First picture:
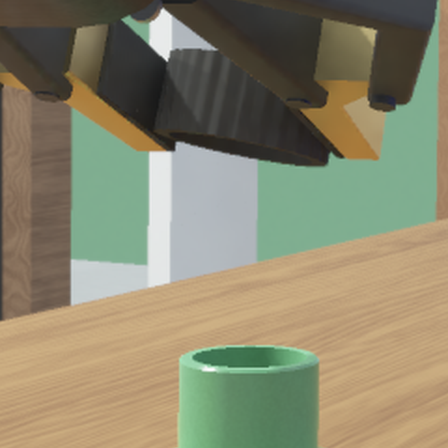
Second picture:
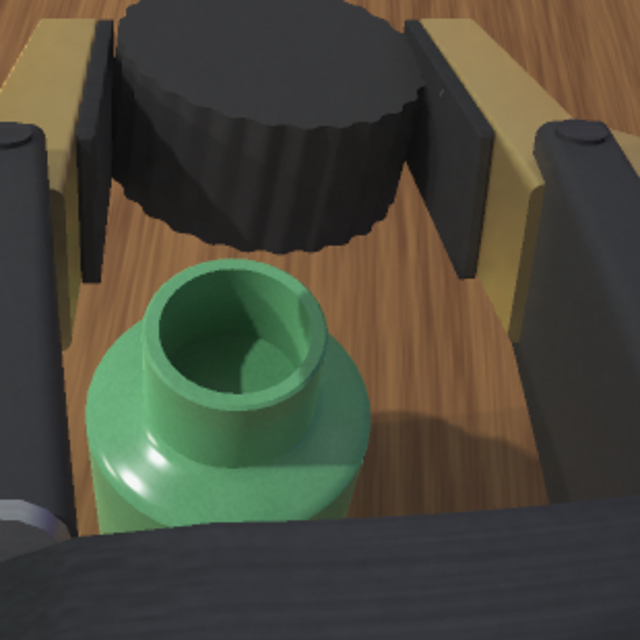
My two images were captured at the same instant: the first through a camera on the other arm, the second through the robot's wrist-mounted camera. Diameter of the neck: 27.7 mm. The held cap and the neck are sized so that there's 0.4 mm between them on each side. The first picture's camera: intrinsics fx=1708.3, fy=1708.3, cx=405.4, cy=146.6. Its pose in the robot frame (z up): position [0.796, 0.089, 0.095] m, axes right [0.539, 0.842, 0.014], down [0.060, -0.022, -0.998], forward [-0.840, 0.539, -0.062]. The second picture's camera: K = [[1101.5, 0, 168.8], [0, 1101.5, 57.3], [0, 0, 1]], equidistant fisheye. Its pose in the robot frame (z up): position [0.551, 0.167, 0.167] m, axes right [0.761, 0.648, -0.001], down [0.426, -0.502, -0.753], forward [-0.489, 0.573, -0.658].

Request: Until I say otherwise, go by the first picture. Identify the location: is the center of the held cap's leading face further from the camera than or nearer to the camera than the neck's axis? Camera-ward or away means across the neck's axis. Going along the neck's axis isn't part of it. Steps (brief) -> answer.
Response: The first picture: lower end at (240,148), neck at (249,356)
The second picture: lower end at (252,162), neck at (235,329)
Let g be the gap along the axis, d the offset away from the first picture's camera, and s the offset to the right in the first picture
s ≈ -2.1 mm
In the first picture it looks 40.1 mm out along the axis: 0.98 g + 0.18 d = 40.1
In the second picture it looks 19.5 mm out along the axis: 0.57 g + 0.72 d + 0.39 s = 19.5
Solving: g = 41.8 mm, d = -4.9 mm
Answer: nearer
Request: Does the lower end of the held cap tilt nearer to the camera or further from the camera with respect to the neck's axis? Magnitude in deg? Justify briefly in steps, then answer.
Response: If it were straight, the held cap would be seen about 86° from end-on
It's seen about 95° from end-on
Its rear end leans 95 - 86 = 9° further from the camera, so its lower end points nearer to the camera
Answer: nearer, 9°
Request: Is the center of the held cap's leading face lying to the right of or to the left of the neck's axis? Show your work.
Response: Lower end at (240,148), neck at (249,356)
Gap along the axis ≈ 41.7 mm
Pushed straight on, it lands at (238,361)
Its miss has a component of 10.5 px to the left
Scale that way ≈ 5.1 px/mm
Offset = 10.5 / 5.1 = 2.1 mm
Answer: left
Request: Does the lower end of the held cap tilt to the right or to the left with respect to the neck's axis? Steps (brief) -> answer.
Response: Lower end at (240,148)
10 mm back along its center line: (250,98)
If it were straight, that would be at (241,97)
The difference has a component of 9.7 px to the right
At about 5.18 px/mm, that's 9.7 / 5.18 = 1.9 mm
Its rear end leans asin(1.9 / 10) = 11° that way, so its lower end points to the left
Answer: left
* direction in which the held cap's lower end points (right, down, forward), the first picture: [-0.19, 0.98, -0.11]
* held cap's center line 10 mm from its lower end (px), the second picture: (265,88)
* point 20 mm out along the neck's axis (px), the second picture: (241,244)
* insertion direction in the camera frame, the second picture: [0.00, 0.75, 0.66]
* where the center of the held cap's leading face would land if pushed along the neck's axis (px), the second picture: (236,358)
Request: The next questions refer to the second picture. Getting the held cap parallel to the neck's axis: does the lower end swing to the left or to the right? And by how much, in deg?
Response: right, 5°
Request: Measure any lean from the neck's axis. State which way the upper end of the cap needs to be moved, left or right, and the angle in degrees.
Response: Left, 5 degrees
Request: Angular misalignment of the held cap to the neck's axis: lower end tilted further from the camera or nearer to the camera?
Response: nearer
